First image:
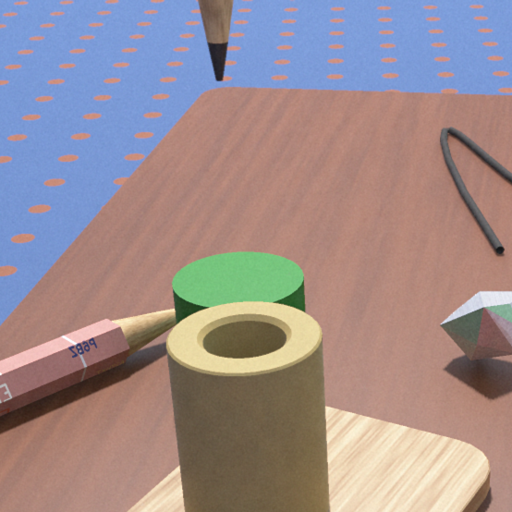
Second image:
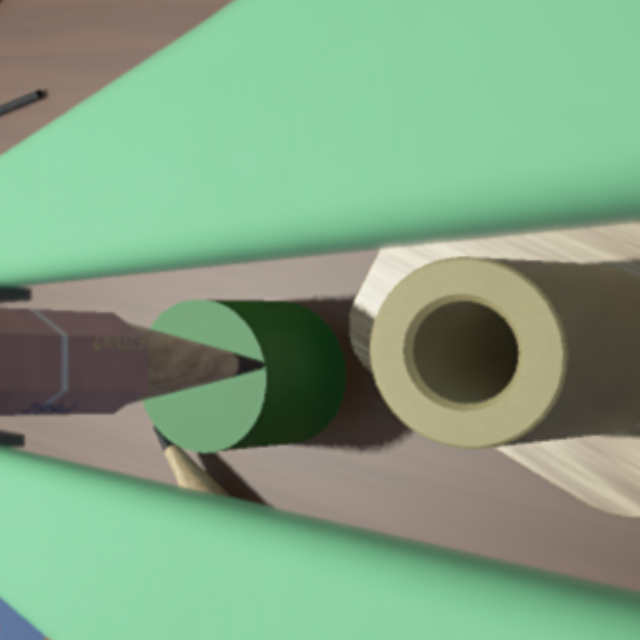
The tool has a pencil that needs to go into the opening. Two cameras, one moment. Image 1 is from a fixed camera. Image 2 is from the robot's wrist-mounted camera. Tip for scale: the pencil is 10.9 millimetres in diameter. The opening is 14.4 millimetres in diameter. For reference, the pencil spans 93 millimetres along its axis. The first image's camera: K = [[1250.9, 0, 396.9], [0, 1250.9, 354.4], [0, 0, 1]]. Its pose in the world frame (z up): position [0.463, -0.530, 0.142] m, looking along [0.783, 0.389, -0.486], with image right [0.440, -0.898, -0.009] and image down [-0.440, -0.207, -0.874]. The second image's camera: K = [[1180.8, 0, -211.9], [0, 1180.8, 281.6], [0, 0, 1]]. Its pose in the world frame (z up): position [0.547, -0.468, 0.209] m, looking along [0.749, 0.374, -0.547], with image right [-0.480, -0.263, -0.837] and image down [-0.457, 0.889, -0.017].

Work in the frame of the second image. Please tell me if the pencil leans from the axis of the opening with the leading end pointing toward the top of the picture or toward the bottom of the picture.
Down
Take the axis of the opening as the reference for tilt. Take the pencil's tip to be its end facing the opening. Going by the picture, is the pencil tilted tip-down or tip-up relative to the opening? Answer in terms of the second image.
tip-down
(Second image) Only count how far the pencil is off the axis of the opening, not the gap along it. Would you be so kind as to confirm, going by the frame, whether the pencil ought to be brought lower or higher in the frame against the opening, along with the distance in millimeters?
Higher, 0.8 mm
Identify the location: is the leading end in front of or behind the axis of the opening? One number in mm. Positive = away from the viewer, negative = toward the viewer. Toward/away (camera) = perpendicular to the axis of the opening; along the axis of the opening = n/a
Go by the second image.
0.3
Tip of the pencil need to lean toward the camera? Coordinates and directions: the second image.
No
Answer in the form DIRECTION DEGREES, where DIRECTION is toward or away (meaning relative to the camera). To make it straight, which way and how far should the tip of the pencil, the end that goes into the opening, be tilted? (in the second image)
away 2
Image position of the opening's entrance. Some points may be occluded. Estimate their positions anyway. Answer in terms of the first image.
(244, 335)
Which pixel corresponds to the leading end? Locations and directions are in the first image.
(219, 80)
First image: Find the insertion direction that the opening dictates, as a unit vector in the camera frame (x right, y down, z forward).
[0.01, 0.87, 0.49]
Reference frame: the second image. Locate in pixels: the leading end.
(260, 365)
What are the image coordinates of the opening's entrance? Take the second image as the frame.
(460, 352)
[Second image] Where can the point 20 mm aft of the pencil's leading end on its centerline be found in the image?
(141, 363)
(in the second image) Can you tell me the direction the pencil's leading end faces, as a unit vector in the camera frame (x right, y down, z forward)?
[0.86, 0.04, 0.51]
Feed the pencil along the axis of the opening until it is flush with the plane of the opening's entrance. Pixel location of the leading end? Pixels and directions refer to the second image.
(458, 358)
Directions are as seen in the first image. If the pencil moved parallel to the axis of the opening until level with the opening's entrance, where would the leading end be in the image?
(239, 334)
